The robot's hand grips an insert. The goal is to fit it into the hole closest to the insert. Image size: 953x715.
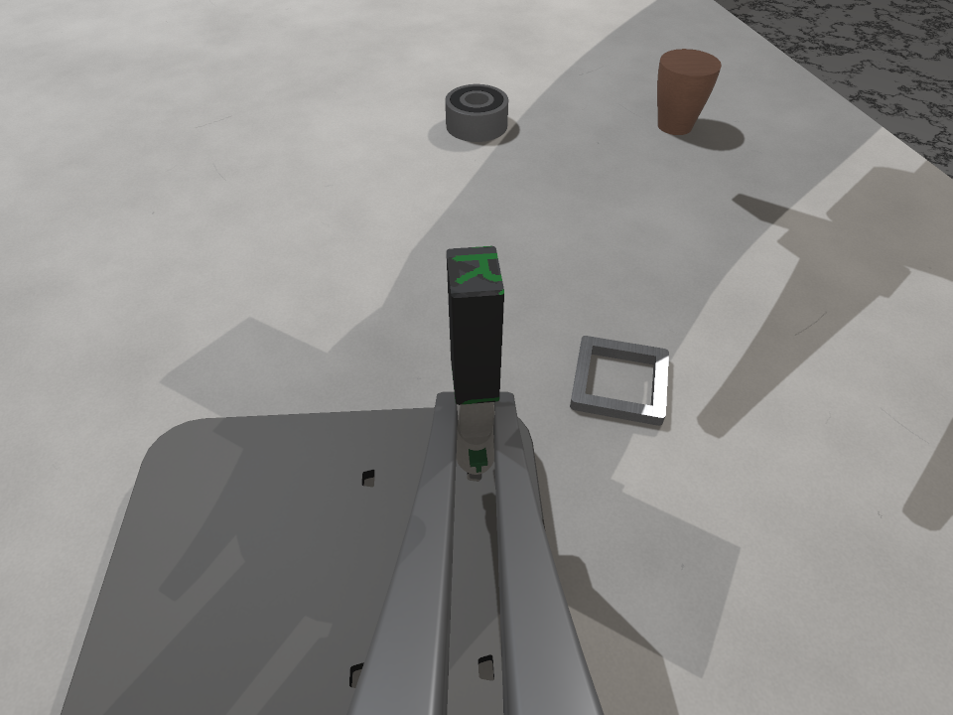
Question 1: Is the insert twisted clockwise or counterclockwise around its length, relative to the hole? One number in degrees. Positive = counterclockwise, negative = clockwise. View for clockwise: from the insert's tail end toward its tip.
3
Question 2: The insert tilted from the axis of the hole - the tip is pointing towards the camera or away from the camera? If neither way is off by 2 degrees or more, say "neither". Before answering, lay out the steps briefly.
If it were straight, the insert would be seen about 31° from end-on
It's seen about 31° from end-on
Its tail end leans 31 - 31 = 0°
Answer: neither
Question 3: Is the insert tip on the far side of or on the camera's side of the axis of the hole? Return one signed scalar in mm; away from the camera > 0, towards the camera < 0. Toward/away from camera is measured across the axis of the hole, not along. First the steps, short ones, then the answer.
Tip at [474, 471], hole at [473, 472]
Gap along the axis ≈ 7.9 mm
Pushed straight in, it lands at [474, 487]
Its miss has a component of 14.8 px towards the camera
Scale that way ≈ 3.38 px/mm
Offset = 14.8 / 3.38 = 4.4 mm
Answer: -4.4
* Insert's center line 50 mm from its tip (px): [474, 334]
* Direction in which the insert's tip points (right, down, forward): [0.00, 0.66, 0.75]
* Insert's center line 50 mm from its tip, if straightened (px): [474, 334]
